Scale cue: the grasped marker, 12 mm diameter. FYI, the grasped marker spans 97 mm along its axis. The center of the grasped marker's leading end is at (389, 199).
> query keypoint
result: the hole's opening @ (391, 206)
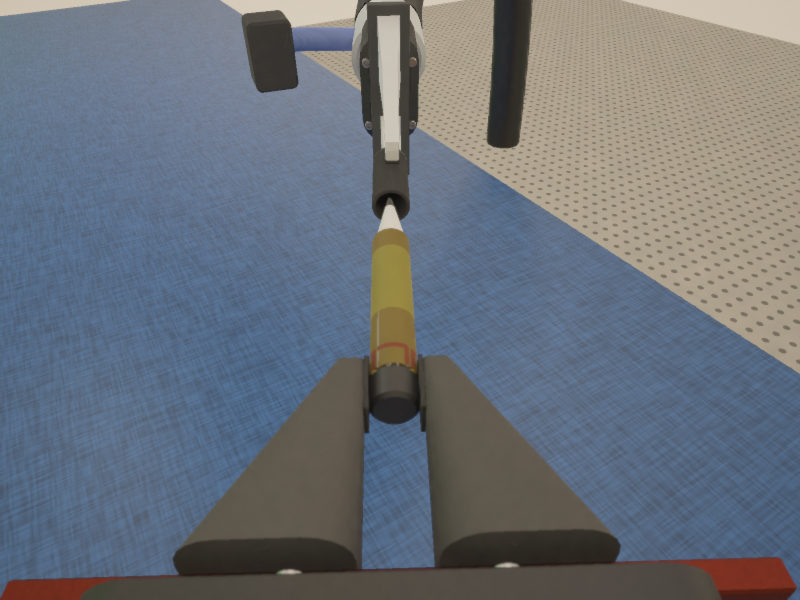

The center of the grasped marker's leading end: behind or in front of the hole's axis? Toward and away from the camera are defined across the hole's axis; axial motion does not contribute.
in front
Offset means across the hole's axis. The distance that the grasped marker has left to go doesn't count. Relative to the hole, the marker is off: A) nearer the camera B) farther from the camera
A
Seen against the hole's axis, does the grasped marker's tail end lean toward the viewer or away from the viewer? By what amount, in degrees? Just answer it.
0°
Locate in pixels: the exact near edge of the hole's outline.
(390, 192)
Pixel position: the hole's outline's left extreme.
(375, 207)
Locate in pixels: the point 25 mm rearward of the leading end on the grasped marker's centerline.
(390, 237)
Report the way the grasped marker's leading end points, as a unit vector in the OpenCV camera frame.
[-0.03, -0.64, 0.77]
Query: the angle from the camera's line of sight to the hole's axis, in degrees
31
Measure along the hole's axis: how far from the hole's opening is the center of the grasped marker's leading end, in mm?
11.1 mm
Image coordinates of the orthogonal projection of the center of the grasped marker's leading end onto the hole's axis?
(391, 222)
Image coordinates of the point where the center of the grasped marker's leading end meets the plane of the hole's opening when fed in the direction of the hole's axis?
(389, 184)
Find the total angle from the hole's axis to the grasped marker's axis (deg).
0
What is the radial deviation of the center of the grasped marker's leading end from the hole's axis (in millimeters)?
9.8
